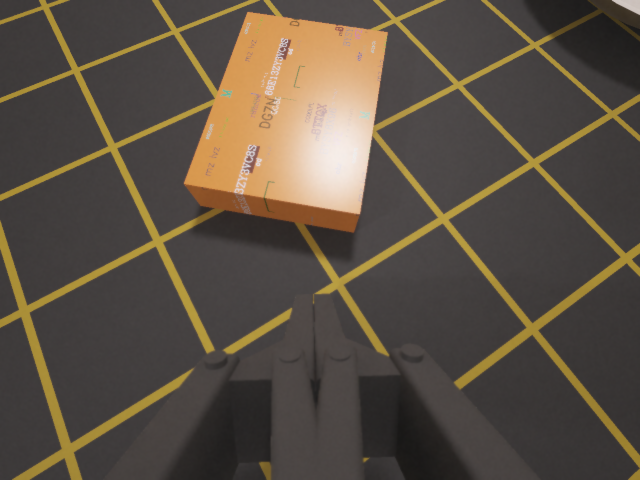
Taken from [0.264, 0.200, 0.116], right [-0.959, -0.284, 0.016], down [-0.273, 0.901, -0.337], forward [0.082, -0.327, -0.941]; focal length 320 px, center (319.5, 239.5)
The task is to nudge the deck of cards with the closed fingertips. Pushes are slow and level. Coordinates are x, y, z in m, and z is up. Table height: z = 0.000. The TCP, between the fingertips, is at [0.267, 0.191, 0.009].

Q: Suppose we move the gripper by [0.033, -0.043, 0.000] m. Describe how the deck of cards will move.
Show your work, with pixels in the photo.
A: The push goes from [313, 323] to [261, 184].
In the photo, it goes mostly up.
The center of mass is at [297, 115].
The push's line passes left of the center of mass.
Pushing up, left of the center of mass, turns it clockwise.
Answer: It slides, and turns clockwise by about 10° (seen from above).

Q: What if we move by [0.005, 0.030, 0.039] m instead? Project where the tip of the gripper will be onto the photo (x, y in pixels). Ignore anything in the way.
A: [239, 461]

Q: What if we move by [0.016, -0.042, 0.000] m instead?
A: [306, 198]

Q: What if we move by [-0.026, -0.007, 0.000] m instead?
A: [397, 324]

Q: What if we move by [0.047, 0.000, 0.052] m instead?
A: [66, 221]
